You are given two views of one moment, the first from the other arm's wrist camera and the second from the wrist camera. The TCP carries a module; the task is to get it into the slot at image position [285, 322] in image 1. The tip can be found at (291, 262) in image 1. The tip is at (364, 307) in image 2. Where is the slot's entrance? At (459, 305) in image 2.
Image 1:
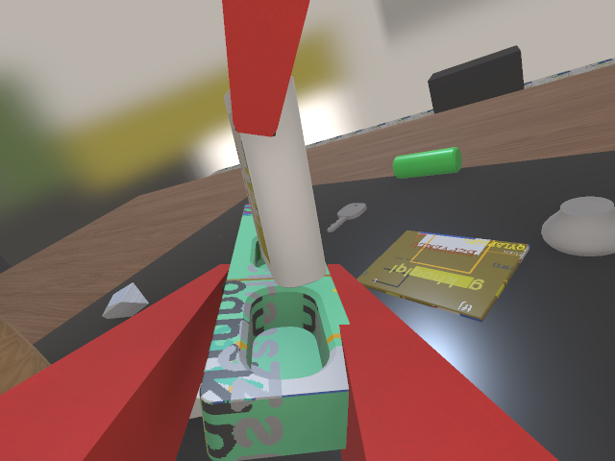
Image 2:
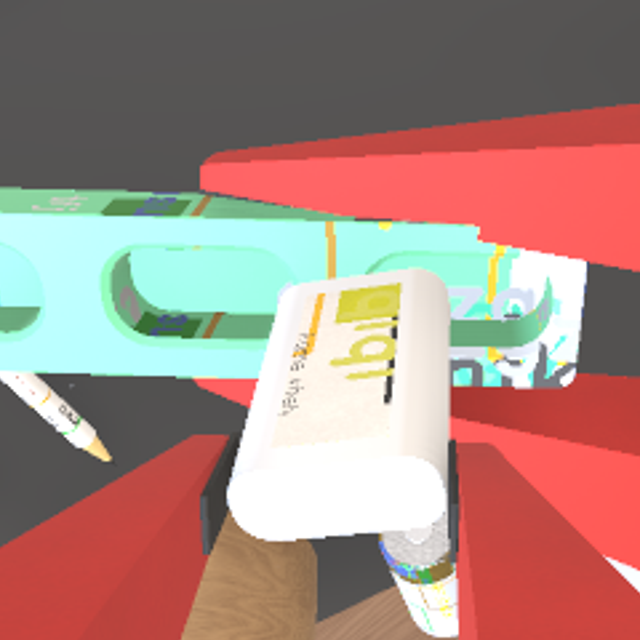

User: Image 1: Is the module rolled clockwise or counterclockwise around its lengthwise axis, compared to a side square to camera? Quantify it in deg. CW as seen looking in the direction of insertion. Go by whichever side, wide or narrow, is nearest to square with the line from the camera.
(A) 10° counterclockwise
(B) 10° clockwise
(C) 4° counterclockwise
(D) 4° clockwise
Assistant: A
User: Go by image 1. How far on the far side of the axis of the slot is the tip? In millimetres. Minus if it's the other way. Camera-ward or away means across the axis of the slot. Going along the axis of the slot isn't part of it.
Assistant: 18.6
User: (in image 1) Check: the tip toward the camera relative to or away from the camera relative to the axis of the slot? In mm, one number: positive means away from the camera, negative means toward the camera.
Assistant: 18.6
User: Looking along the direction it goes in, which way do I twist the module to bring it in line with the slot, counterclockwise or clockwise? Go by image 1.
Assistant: Twist it 11° clockwise.
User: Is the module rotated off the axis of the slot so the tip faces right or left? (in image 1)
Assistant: Right
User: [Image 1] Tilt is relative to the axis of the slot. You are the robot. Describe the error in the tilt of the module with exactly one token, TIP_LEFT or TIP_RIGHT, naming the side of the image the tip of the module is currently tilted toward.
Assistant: TIP_RIGHT
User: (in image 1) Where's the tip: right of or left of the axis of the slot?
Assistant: Right
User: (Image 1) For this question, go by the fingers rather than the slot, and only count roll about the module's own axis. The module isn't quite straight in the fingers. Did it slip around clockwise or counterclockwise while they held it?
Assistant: It slipped around counterclockwise, 11 degrees.
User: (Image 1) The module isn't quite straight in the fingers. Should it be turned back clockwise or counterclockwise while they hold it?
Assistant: It should be turned back clockwise, 11 degrees.
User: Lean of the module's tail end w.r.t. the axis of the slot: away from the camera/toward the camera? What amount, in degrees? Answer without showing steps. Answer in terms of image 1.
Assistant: 0°
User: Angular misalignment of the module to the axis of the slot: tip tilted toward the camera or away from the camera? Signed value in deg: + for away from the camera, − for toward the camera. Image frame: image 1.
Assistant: 0
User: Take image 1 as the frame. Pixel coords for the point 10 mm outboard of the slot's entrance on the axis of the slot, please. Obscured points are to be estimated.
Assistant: (284, 288)
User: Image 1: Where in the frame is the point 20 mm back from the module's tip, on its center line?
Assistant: (278, 201)
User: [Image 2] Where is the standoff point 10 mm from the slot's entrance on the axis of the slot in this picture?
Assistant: (460, 327)
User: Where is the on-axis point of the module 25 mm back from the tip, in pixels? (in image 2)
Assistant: (352, 390)
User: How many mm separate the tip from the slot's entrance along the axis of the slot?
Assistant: 8.7 mm
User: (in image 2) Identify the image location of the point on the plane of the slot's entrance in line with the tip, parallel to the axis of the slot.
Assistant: (367, 289)
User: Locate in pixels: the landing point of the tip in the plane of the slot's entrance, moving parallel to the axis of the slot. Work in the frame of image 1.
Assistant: (291, 287)
